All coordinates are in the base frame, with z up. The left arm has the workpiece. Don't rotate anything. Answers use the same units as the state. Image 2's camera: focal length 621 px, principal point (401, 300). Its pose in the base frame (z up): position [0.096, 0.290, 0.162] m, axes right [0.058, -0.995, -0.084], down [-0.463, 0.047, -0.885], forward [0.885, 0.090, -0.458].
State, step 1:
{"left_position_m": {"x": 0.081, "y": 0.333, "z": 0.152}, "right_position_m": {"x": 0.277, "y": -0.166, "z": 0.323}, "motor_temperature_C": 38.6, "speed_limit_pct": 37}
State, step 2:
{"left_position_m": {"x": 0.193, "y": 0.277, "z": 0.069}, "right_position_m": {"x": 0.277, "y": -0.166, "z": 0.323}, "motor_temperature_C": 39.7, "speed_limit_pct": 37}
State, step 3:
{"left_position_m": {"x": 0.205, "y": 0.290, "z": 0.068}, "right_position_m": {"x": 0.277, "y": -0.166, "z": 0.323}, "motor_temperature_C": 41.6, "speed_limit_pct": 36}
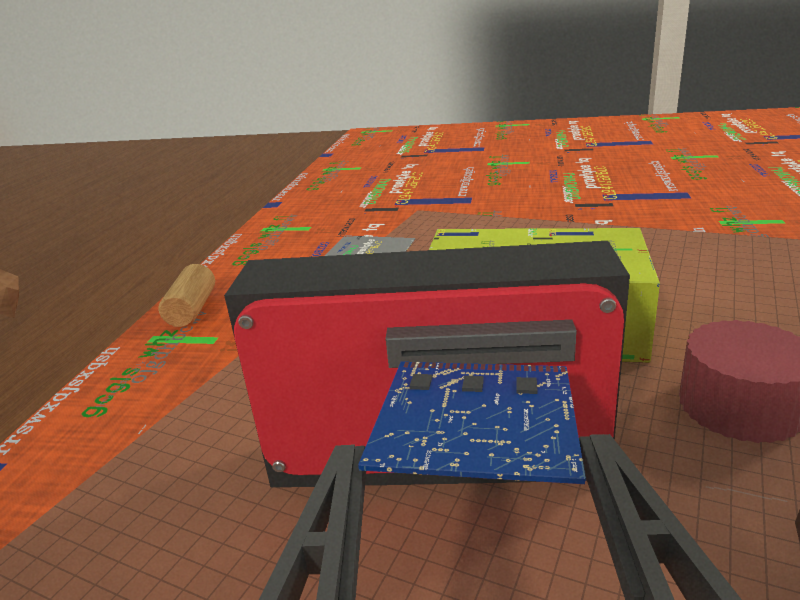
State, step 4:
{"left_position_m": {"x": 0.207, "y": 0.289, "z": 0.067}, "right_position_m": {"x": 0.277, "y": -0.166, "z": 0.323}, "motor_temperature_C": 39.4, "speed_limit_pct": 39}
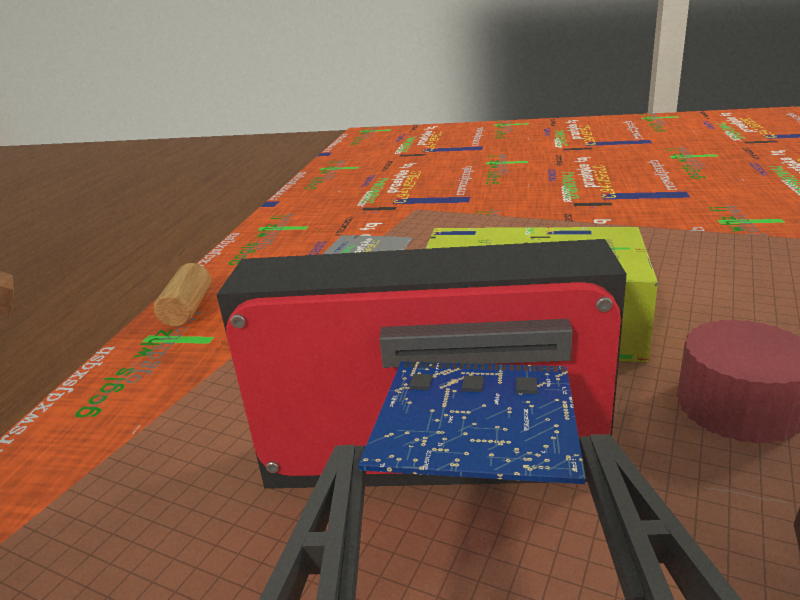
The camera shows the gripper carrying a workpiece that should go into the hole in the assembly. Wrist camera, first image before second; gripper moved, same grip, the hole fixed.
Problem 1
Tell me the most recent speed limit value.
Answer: 39%
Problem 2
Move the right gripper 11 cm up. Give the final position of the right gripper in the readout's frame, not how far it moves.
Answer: {"x": 0.277, "y": -0.166, "z": 0.433}
